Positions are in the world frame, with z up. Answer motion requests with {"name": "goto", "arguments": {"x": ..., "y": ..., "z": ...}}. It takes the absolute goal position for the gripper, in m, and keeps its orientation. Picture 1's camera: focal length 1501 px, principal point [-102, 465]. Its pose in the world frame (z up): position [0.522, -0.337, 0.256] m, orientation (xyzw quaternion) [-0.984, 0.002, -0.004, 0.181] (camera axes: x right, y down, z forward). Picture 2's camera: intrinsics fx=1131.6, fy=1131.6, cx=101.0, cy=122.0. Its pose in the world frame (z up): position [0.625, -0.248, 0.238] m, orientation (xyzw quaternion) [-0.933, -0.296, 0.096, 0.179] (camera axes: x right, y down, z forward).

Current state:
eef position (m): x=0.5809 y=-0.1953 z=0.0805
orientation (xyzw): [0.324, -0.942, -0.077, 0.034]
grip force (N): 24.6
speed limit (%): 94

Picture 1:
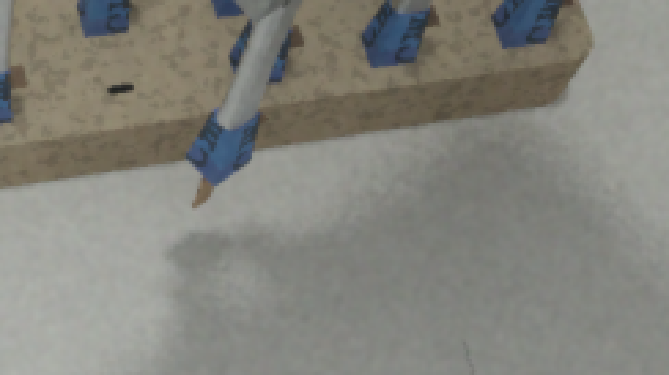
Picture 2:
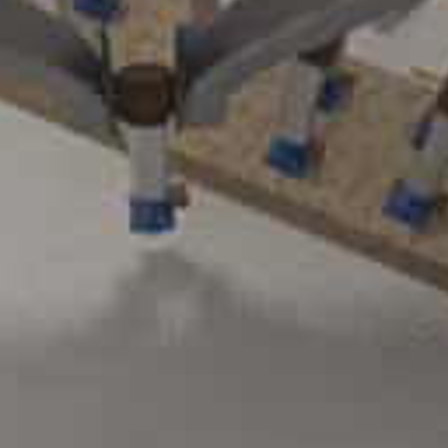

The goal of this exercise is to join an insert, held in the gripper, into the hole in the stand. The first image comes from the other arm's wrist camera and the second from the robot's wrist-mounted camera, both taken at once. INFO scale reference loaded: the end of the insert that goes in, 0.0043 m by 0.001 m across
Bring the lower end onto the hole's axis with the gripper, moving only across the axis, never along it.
{"name": "goto", "arguments": {"x": 0.5682, "y": -0.1694, "z": 0.0805}}
